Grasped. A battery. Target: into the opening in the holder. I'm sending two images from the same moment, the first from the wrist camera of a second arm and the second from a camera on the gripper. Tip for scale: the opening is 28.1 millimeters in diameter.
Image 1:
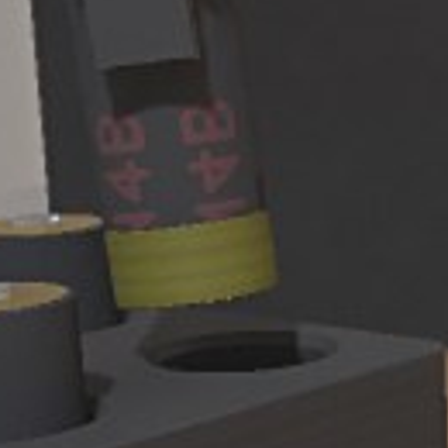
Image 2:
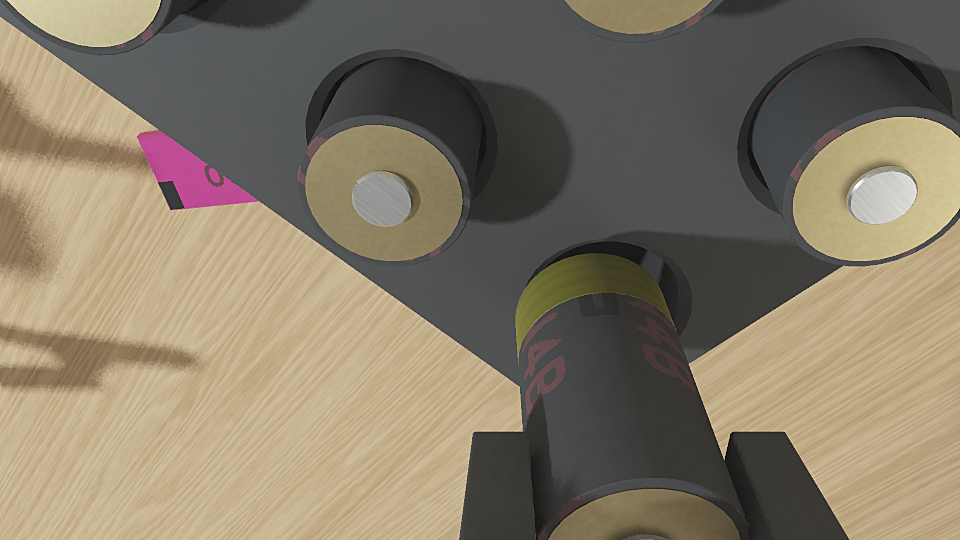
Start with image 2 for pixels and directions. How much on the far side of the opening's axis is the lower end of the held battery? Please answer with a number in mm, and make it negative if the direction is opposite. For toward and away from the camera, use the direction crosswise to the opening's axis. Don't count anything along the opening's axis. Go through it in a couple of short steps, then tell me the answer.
Image 2: leading end at [589, 316], opening at [605, 308]
Image 1: leading end at [198, 296], opening at [242, 350]
Let g be the gap along the axis, d the offset away from image 2's camera, and s the offset to the right in image 2
s ≈ -3.0 mm
In image 2 it looks 1.1 mm out along the axis: 0.64 g + 0.77 d + 0.01 s = 1.1
In image 1 it looks 9.1 mm out along the axis: 0.98 g + 0.02 d + 0.21 s = 9.1
Solving: g = 10.1 mm, d = -6.9 mm
So: -6.9
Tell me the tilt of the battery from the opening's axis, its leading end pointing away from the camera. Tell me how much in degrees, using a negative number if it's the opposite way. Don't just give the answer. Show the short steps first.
Leading end at [589, 316]
30 mm back along its center line: [615, 438]
If it were straight, that would be at [599, 451]
The difference has a component of 11.2 px nearer to the camera
At about 4.7 px/mm, that's 11.2 / 4.7 = 2.4 mm
Its tail end leans asin(2.4 / 30) = 5° that way, so its leading end points further from the camera
So: +5
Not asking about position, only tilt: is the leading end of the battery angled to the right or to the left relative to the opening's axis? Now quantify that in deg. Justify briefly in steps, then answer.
Leading end at [589, 316]
30 mm back along its center line: [615, 438]
If it were straight, that would be at [599, 451]
The difference has a component of 17.3 px to the right
At about 7.12 px/mm, that's 17.3 / 7.12 = 2.4 mm
Its tail end leans asin(2.4 / 30) = 5° that way, so its leading end points to the left
So: 5 degrees left
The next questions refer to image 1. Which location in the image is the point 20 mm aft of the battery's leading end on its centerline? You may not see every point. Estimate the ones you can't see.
[178, 171]
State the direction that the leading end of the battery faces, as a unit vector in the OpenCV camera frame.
[0.13, 0.97, 0.20]
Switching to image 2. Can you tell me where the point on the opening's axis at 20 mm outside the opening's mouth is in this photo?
[613, 383]
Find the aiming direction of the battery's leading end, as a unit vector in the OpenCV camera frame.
[0.00, -0.52, 0.85]
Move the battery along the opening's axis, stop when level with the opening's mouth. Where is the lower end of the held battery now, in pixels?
[587, 281]
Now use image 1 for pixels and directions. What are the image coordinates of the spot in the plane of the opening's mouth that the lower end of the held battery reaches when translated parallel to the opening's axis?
[202, 357]
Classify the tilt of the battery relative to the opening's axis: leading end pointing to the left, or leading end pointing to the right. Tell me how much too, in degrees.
5 degrees right
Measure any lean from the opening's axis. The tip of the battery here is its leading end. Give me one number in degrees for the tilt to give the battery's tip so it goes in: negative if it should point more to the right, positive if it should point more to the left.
+5°
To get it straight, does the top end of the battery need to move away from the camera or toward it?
Toward
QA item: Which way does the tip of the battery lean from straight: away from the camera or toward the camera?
The tip leans 4° toward the camera.
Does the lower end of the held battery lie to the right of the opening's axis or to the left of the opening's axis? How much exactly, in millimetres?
6.5 mm left
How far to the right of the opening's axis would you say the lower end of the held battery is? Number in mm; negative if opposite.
-6.5
